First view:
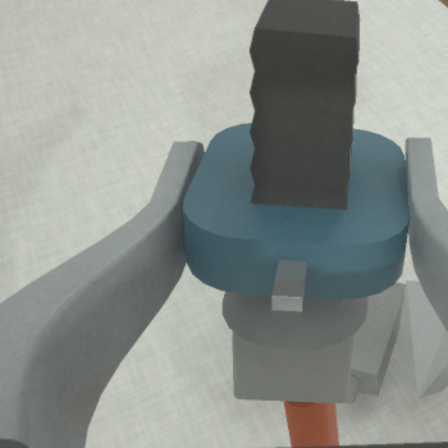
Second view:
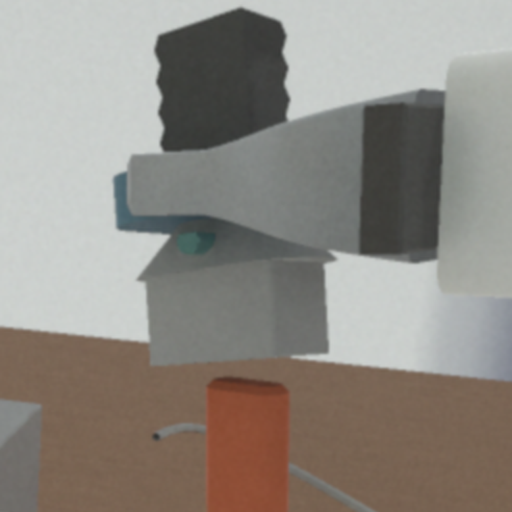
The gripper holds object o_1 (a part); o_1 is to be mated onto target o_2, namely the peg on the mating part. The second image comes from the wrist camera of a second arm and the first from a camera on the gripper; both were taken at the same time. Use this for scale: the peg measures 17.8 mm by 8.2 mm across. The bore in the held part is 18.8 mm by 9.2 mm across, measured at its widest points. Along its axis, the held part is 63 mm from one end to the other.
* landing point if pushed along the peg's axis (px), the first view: (299, 358)
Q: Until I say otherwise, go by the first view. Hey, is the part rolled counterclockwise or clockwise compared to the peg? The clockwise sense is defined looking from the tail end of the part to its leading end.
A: counterclockwise
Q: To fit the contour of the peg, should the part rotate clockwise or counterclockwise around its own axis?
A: clockwise
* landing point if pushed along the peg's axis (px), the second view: (238, 382)
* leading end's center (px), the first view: (297, 344)
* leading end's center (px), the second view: (238, 360)
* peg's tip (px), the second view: (247, 381)
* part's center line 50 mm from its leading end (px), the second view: (223, 98)
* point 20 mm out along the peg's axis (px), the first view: (296, 290)
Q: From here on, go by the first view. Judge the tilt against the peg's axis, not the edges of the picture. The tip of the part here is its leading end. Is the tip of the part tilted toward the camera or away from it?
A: toward
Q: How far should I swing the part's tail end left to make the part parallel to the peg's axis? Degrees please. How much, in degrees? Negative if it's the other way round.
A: 7
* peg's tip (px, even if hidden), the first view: (306, 362)
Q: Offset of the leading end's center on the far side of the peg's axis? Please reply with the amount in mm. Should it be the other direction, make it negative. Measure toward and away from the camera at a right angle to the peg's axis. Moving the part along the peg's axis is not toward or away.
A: 1.4
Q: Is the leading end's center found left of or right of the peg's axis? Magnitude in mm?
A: left, 1.1 mm
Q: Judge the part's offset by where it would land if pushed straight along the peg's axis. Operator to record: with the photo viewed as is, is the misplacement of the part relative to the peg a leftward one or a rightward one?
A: Leftward
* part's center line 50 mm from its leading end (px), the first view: (307, 98)
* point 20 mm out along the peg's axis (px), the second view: (248, 278)
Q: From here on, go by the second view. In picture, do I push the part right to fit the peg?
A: Yes
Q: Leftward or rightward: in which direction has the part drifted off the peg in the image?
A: Leftward
